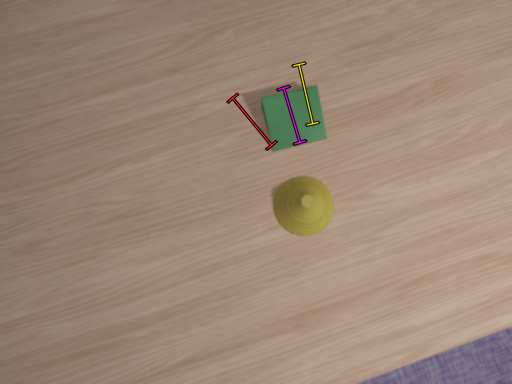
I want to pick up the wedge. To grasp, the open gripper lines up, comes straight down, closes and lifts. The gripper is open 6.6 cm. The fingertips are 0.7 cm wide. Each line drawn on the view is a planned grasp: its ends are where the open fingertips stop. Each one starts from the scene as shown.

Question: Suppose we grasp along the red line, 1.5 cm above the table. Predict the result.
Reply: The fingers miss it, and close on air.

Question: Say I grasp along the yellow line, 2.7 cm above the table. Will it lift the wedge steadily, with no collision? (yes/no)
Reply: no
